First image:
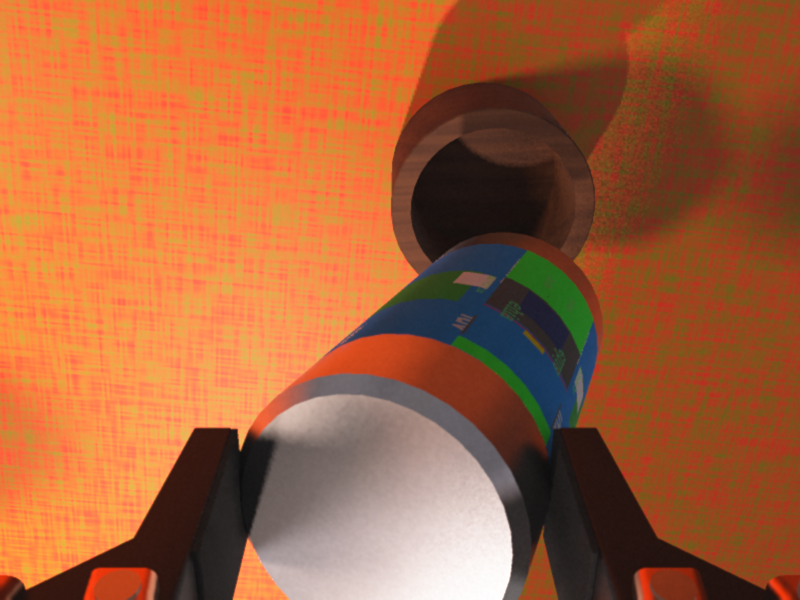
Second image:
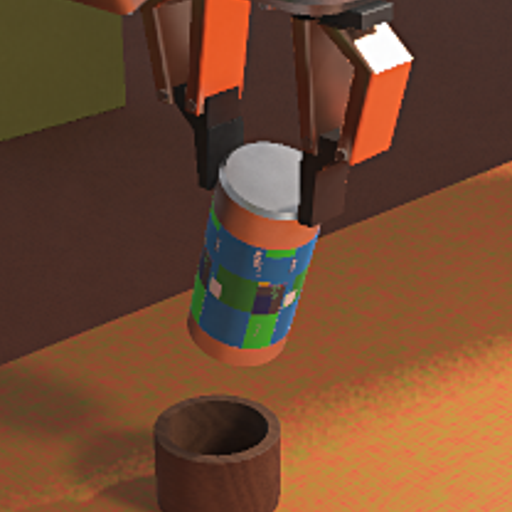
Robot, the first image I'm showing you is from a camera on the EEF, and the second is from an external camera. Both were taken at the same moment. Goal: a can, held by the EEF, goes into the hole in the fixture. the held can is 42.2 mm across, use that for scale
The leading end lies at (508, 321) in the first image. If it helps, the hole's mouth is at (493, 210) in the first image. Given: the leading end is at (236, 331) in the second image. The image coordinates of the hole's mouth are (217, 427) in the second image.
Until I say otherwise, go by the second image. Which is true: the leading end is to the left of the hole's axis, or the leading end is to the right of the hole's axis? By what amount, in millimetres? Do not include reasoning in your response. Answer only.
8.6 mm right
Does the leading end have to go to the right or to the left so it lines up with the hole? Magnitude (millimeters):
8.6 mm left
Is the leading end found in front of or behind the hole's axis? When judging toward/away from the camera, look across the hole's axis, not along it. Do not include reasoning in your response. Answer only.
Behind
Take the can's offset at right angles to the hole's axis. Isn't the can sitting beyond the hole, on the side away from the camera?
Yes
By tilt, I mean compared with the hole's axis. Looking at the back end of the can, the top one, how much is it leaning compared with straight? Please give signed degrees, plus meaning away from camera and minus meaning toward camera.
-19°
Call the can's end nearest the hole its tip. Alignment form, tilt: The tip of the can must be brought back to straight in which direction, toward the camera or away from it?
The tip must be brought back 19° toward the camera.
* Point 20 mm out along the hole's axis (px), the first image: (502, 236)
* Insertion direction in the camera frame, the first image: [0.00, -0.42, 0.91]
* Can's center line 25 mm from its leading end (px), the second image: (247, 289)
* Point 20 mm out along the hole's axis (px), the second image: (216, 387)
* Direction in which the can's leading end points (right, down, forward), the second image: [-0.24, 0.60, 0.76]
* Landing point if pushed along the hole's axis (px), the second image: (237, 416)
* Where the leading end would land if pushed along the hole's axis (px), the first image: (488, 252)
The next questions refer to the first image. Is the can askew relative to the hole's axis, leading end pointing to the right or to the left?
Right
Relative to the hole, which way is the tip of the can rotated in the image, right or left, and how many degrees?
Right, 17 degrees
